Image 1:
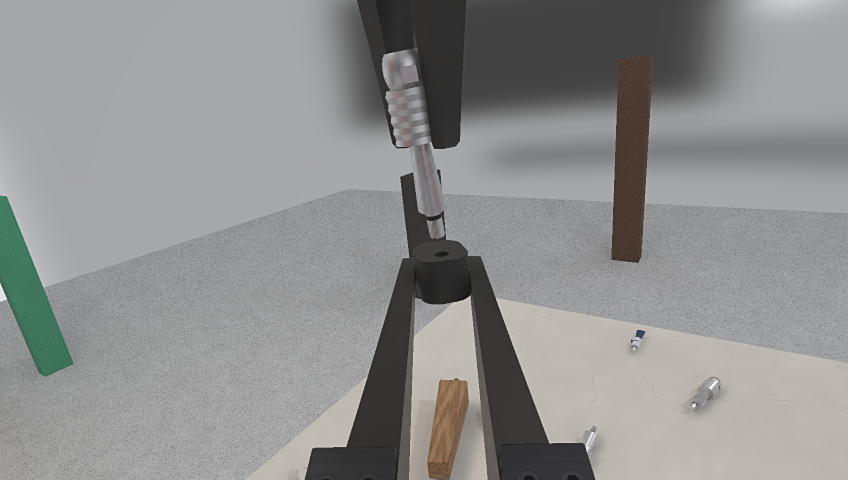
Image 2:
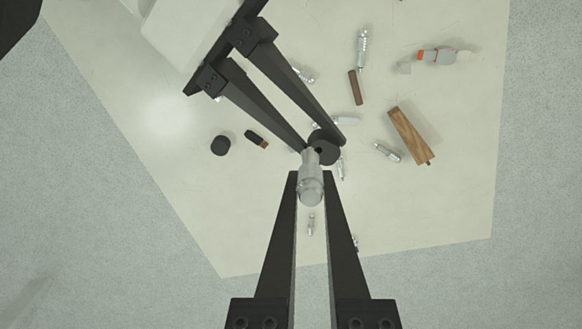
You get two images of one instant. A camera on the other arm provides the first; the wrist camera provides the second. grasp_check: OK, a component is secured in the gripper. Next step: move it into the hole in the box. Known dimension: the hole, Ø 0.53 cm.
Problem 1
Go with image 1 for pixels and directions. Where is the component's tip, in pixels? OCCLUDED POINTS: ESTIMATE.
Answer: [437, 235]
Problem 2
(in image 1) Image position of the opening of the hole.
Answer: [441, 254]
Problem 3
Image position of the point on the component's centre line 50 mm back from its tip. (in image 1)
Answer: [406, 76]
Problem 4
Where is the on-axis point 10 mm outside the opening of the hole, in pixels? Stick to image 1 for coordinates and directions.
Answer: [439, 227]
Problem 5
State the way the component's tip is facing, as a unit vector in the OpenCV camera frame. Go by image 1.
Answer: [0.19, 0.91, 0.37]
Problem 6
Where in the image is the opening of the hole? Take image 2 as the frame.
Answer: [318, 150]
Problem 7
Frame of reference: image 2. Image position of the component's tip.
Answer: [310, 149]
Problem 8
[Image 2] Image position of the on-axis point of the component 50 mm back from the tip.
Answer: [310, 191]
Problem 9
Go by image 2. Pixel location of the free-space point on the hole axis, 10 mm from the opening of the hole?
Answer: [319, 158]
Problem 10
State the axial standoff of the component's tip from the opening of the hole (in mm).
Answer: 9.6 mm
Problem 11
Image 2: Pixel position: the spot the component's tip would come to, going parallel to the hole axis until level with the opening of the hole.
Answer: [309, 142]
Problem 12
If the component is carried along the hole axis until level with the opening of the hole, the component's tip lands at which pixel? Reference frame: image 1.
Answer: [440, 263]
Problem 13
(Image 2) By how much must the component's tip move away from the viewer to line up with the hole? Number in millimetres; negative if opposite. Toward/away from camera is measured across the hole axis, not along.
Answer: 6.5
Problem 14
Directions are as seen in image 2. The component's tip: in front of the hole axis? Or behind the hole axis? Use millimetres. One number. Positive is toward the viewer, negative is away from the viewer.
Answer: 6.5
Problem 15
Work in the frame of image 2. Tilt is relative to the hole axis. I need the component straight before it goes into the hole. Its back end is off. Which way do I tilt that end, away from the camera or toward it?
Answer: Away from the camera.
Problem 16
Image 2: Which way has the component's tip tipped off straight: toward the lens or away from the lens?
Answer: Away from the lens, by 7°.
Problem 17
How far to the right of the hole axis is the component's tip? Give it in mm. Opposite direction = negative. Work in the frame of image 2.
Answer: -5.6
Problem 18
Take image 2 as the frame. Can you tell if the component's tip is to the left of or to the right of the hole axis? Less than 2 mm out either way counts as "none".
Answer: Left
